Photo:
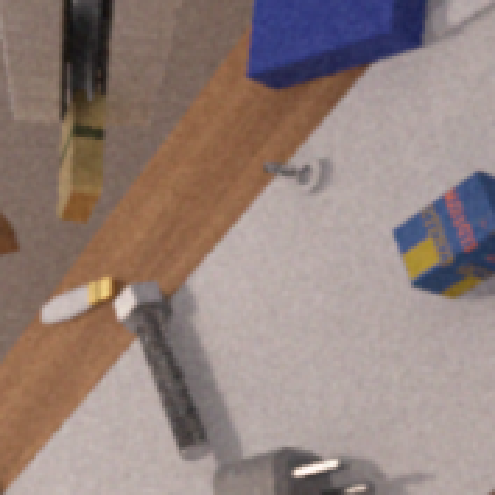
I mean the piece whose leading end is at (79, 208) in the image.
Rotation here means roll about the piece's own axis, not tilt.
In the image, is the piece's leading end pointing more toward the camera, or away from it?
toward
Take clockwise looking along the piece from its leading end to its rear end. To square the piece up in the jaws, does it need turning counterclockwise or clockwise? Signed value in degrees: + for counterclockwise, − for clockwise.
11
